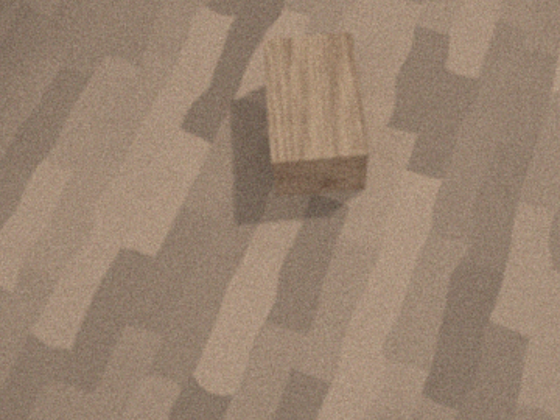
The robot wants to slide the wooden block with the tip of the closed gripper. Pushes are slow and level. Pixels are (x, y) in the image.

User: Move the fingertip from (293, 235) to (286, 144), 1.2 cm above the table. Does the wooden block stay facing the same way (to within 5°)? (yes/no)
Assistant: no
